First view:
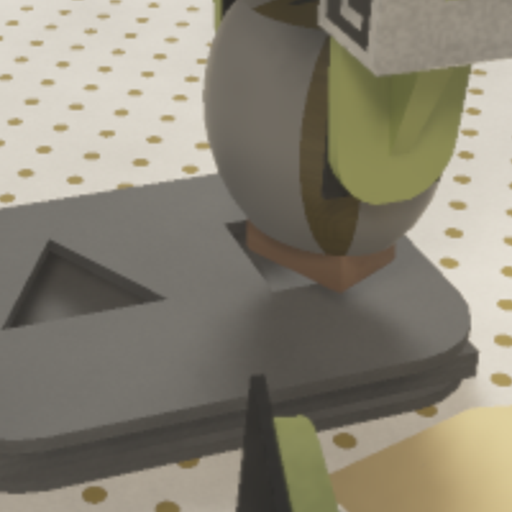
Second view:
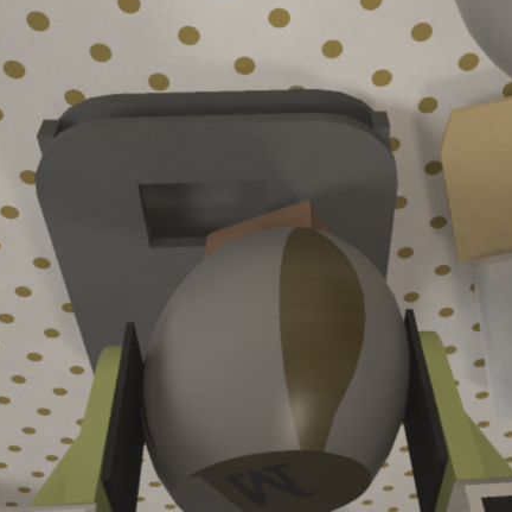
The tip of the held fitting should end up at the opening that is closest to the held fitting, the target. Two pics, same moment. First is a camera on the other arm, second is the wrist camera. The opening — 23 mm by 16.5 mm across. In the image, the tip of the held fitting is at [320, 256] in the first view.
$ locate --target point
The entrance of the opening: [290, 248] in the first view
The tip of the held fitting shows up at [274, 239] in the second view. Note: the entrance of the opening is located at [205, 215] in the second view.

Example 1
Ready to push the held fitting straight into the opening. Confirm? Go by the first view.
Not yet. Swing the held fitting's rear end 2.2° right, pivoting on its tip. Twist it 25.0° clockwise, as seen from its rear end. Shift the held fitting 5.0 mm left and 11.7 mm farther from the camera. Then guide it straight in.
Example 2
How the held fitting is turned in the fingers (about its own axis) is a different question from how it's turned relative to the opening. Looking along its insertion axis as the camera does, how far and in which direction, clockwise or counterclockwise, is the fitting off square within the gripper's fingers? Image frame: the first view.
It's 25.0° counterclockwise off square in the fingers.
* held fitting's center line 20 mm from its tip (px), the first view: [321, 148]
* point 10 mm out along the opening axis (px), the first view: [293, 199]
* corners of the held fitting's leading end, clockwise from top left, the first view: [250, 250], [301, 222], [391, 262], [340, 293]
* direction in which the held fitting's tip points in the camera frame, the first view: [0.05, 0.92, 0.40]
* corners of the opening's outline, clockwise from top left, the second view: [137, 184], [266, 180], [268, 244], [149, 248]
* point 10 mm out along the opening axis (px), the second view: [202, 255]
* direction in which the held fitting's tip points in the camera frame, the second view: [-0.02, -0.65, 0.76]
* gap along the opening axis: 6.2 mm
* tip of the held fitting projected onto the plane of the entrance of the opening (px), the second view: [274, 215]
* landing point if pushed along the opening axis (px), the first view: [318, 287]
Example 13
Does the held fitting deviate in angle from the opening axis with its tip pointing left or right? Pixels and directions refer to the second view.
right
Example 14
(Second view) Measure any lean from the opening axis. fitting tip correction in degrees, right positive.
-1.6
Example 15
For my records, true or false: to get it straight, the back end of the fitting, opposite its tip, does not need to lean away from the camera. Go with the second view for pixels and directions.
True
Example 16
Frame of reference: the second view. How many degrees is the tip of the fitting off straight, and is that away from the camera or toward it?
1.7°, toward the camera
